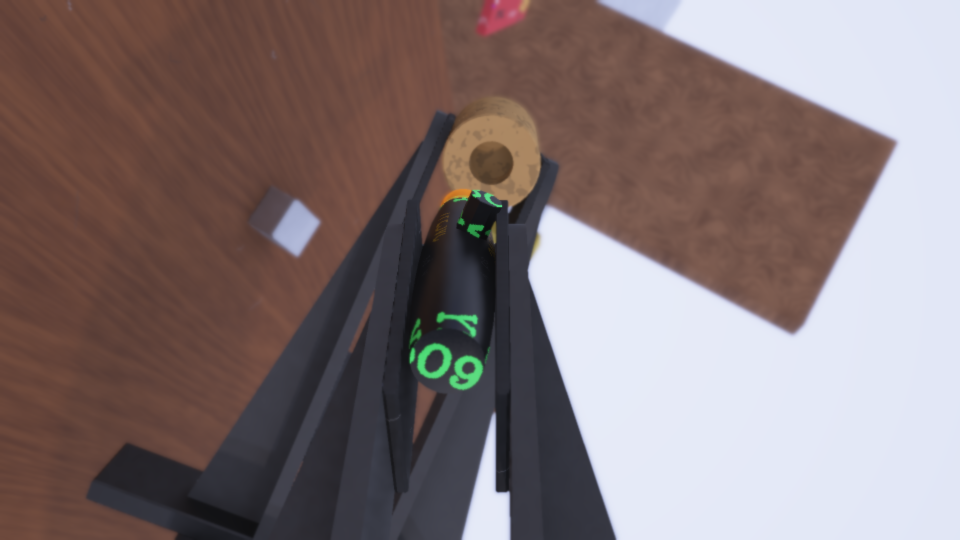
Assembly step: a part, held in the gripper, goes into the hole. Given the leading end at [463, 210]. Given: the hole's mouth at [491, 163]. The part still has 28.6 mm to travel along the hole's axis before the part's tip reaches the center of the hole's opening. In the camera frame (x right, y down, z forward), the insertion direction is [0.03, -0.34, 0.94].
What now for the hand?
Tilt the part's rear end 4° toward the top of the picture, pivoting on its leading end. Move the part 4.6 mm to the right and 2.8 mm toward the top of the picture. Then guide it straight in.
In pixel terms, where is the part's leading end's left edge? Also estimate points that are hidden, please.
[440, 210]
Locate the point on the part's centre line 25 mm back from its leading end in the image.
[457, 263]
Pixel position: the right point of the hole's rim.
[513, 163]
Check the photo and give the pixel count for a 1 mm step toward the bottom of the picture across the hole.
4.5
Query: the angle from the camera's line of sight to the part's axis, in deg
20
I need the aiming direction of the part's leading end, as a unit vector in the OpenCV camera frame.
[0.01, -0.41, 0.91]
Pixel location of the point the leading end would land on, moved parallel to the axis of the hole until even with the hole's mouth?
[470, 175]
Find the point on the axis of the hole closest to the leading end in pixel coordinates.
[487, 196]
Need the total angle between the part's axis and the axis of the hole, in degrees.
5
